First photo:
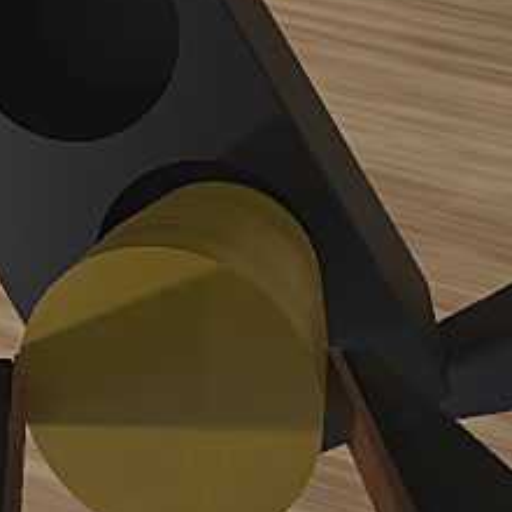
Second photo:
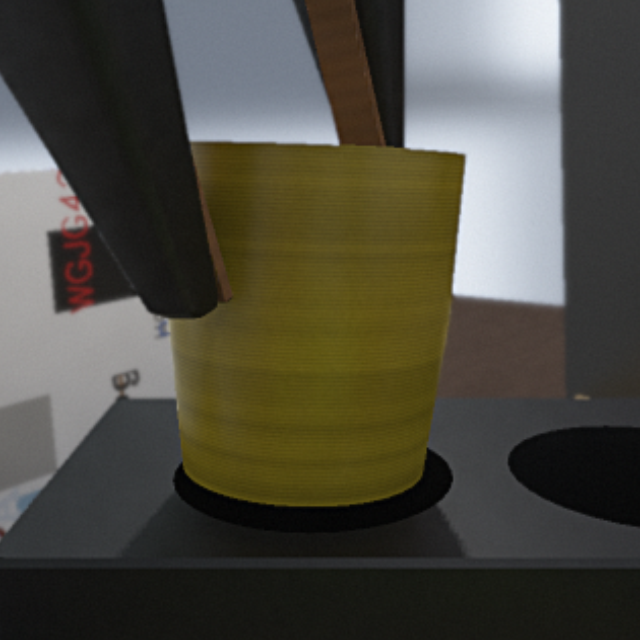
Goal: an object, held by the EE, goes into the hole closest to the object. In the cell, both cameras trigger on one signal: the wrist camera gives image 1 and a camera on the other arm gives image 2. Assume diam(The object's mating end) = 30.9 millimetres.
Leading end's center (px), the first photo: [221, 275]
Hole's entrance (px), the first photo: [204, 270]
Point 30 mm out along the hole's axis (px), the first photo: [169, 371]
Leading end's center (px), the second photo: [303, 462]
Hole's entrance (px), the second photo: [313, 471]
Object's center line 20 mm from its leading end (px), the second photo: [309, 285]
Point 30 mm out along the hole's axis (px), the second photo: [312, 211]
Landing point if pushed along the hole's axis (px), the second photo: [303, 479]
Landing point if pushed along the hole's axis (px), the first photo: [223, 270]
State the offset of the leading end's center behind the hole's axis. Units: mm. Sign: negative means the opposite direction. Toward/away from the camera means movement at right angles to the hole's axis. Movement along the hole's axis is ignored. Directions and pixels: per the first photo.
-1.0
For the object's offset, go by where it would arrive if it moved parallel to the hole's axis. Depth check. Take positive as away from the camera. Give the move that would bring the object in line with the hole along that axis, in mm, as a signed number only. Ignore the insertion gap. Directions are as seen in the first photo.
+1.0
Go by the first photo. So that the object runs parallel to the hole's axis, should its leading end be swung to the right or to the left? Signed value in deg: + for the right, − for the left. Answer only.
-4
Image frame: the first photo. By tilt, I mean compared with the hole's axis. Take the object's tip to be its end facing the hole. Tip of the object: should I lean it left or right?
Left.
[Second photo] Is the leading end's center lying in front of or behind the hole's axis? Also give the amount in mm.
In front, 2.4 mm
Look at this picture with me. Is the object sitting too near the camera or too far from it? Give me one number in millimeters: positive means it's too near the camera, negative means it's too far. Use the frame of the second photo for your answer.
+2.4 mm
